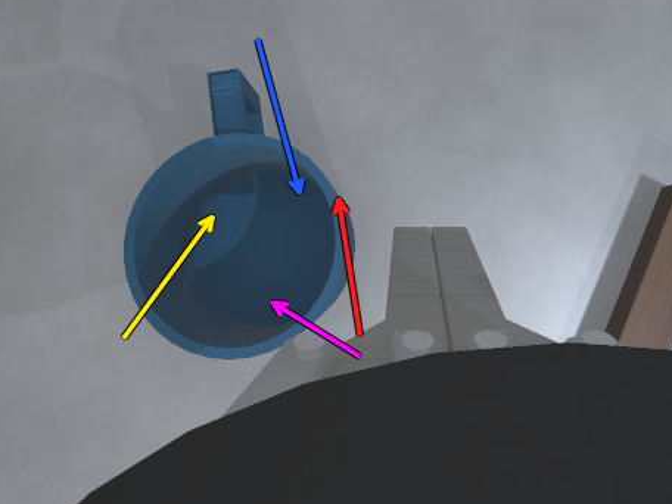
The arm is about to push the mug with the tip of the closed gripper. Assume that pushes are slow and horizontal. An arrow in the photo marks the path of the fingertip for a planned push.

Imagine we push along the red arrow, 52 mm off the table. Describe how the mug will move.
It slides, and turns counterclockwise by about 35° (seen from above).
